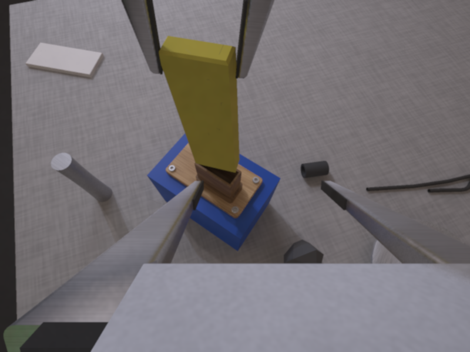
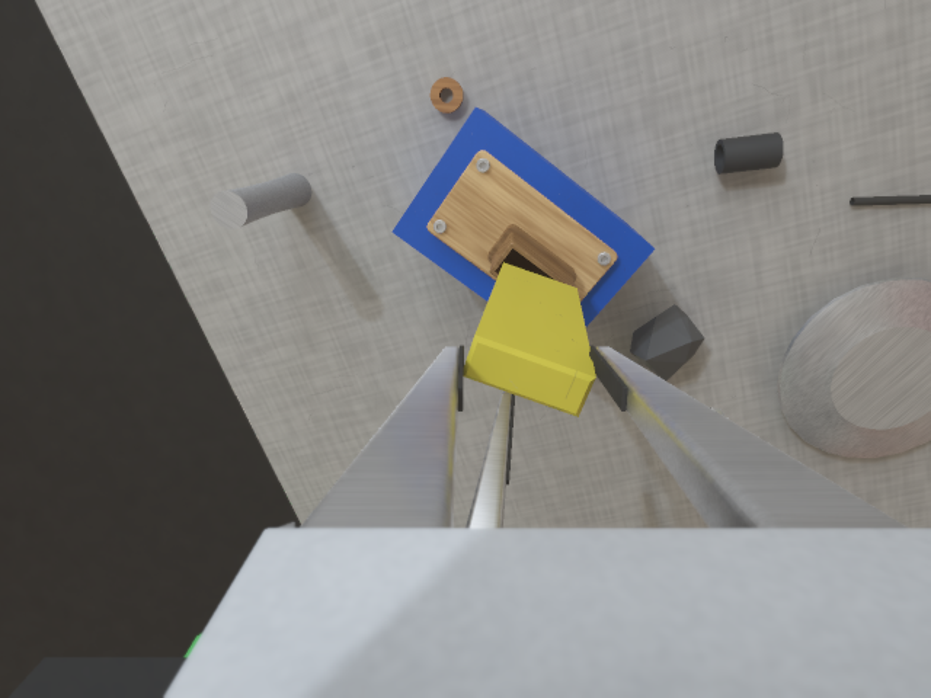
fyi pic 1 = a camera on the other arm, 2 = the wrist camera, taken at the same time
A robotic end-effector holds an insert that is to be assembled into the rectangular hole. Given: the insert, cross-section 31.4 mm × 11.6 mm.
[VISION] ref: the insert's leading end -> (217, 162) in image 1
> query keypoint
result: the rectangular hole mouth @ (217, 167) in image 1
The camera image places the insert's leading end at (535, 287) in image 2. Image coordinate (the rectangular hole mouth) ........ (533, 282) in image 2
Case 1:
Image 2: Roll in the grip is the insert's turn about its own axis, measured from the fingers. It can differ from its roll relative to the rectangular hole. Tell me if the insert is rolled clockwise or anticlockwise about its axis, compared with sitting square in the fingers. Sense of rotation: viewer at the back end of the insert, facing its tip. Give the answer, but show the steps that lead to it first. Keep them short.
Across its tip, its midline runs from (501, 276) to (568, 299)
Square in the fingers, that would run from (499, 286) to (571, 288)
So it's rolled about 18° clockwise
Answer: Clockwise

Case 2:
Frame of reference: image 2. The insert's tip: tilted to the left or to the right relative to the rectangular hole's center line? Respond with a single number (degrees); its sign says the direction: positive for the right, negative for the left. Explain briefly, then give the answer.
Tip at (535, 287)
50 mm back along its center line: (532, 323)
If it were straight, that would be at (540, 329)
The difference has a component of 7.2 px to the left
At about 3.1 px/mm, that's 7.2 / 3.1 = 2.3 mm
Its back end leans asin(2.3 / 50) = 3° that way, so its tip points to the right
Answer: 3

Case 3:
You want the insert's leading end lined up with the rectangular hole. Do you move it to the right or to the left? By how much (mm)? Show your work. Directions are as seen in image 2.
Tip at (535, 287), rectangular hole at (533, 282)
Gap along the axis ≈ 9.1 mm
Pushed straight in, it lands at (534, 281)
Its miss has a component of 0.8 px to the right
Scale that way ≈ 2.38 px/mm
Offset = 0.8 / 2.38 = 0.3 mm
Answer: Left, 0.3 mm

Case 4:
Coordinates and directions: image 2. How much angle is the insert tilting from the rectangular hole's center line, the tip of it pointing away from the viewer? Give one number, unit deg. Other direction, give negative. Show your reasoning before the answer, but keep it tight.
If it were straight, the insert would be seen about 16° from end-on
It's seen about 13° from end-on
Its back end leans 16 - 13 = 3° toward the viewer, so its tip points away from the viewer
Answer: 3

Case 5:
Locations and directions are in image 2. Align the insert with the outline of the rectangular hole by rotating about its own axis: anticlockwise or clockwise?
Clockwise

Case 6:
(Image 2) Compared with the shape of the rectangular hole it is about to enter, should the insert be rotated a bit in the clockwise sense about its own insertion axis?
Yes

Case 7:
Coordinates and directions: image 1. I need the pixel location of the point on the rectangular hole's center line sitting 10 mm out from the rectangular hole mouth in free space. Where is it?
(217, 161)

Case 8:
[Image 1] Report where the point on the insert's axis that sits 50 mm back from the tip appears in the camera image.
(209, 120)

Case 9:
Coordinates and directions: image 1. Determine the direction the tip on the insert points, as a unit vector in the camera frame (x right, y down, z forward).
[0.03, 0.43, 0.90]

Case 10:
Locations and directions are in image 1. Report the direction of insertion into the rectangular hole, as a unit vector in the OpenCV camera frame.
[-0.02, 0.40, 0.92]

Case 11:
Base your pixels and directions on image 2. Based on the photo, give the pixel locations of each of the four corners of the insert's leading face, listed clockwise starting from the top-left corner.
(505, 265), (573, 289), (564, 309), (498, 286)

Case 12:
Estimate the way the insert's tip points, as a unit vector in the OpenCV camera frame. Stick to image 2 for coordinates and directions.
[0.13, -0.32, 0.94]

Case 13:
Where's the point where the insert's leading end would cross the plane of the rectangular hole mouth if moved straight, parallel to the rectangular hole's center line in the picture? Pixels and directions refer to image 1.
(218, 167)
